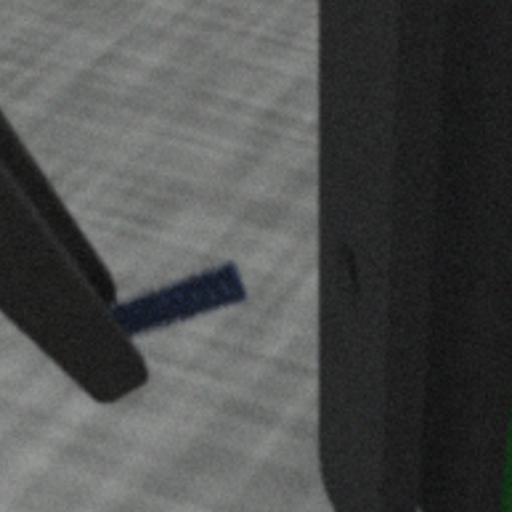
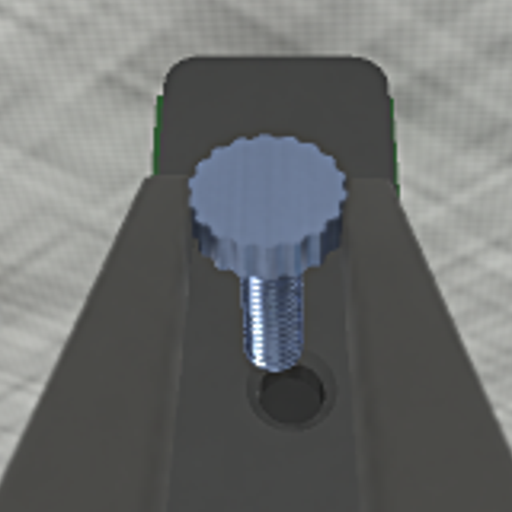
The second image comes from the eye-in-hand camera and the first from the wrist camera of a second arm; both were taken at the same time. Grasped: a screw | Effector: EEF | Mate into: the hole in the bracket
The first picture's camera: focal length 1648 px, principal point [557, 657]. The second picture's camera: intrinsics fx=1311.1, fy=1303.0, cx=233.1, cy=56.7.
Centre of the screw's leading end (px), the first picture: [239, 280]
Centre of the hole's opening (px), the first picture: [347, 272]
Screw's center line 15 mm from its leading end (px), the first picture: [129, 318]
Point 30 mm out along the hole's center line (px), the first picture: [125, 305]
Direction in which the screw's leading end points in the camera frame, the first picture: [0.90, -0.38, 0.20]
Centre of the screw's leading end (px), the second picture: [274, 348]
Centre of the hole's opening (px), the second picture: [291, 388]
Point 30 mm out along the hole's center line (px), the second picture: [298, 252]
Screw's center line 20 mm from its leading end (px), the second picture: [267, 212]
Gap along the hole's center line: 15.4 mm
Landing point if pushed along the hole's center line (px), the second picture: [272, 411]
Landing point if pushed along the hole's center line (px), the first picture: [352, 264]

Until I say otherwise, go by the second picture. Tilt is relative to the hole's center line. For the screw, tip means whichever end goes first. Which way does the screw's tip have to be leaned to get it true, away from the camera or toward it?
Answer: Away

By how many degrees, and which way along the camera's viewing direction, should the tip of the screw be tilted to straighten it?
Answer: 11.6° away from the camera

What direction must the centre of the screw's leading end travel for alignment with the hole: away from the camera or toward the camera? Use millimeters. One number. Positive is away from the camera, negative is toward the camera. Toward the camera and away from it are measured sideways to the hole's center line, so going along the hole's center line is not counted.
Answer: +2.9

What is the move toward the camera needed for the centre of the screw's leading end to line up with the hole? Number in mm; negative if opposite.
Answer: -2.9

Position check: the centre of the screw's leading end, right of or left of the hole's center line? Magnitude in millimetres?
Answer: Left, 2.0 mm

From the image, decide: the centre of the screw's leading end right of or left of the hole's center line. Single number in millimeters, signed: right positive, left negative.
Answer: -2.0

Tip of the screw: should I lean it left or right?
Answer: Left.

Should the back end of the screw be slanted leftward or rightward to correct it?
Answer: It should be slanted rightward.

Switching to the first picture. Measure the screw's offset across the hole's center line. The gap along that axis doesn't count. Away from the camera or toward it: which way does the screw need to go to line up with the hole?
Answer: away

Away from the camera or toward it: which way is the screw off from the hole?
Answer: toward

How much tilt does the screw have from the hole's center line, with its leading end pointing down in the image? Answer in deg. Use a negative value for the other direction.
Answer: -10.8

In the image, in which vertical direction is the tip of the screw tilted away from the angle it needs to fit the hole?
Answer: Up
